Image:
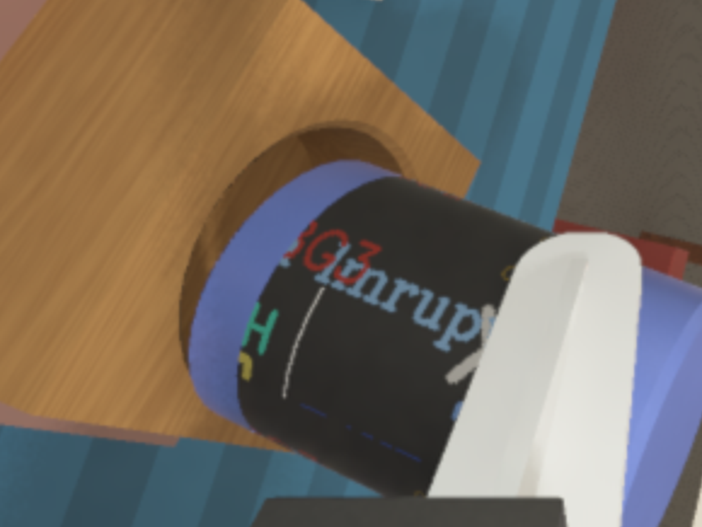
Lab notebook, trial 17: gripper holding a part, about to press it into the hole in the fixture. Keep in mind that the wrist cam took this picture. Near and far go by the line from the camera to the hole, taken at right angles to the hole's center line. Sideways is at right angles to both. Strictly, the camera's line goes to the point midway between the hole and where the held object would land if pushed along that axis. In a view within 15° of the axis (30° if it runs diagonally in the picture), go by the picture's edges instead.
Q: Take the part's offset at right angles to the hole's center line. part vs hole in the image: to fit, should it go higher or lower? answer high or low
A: high

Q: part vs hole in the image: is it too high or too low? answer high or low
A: low

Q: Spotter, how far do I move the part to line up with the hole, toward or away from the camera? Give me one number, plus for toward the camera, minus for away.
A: -8.9 mm

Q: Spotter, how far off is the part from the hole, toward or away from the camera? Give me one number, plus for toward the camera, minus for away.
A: +8.9 mm

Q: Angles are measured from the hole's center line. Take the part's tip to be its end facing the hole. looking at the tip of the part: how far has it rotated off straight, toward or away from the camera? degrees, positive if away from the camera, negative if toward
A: -7°

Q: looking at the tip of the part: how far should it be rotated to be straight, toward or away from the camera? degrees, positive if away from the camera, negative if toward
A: +7°

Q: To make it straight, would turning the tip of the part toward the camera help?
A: No

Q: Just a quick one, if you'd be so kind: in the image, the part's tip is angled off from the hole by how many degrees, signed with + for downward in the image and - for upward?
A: -5°
